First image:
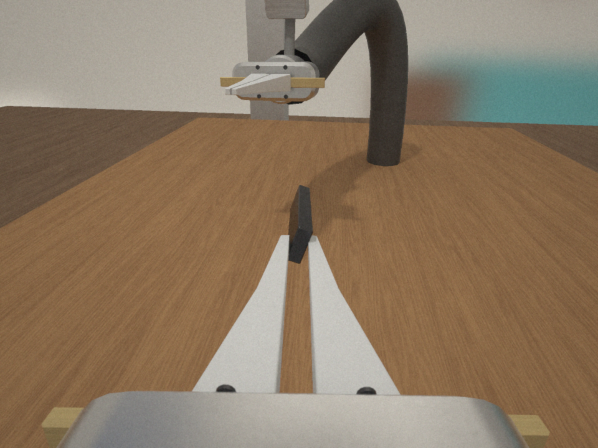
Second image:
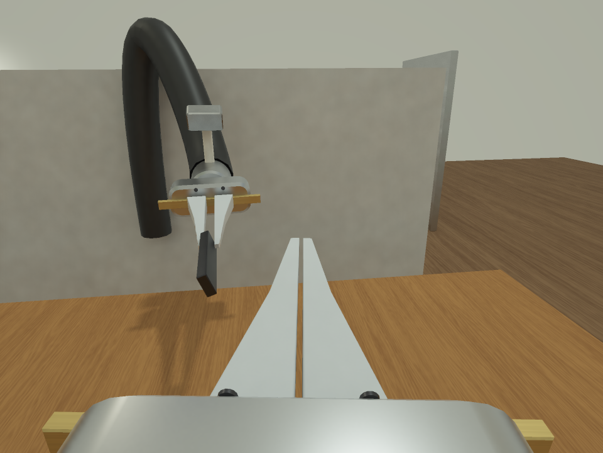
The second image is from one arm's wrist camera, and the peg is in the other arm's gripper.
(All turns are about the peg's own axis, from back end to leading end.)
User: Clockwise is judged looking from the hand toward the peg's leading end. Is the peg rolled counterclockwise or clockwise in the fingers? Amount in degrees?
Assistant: 19° clockwise

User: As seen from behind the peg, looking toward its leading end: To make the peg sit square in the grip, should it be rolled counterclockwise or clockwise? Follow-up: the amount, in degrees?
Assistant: 19° counterclockwise

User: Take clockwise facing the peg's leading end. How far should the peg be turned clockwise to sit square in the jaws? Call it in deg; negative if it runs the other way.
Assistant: 19

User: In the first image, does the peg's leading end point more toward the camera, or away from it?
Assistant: away

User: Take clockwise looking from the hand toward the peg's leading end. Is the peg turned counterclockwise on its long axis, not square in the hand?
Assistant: no
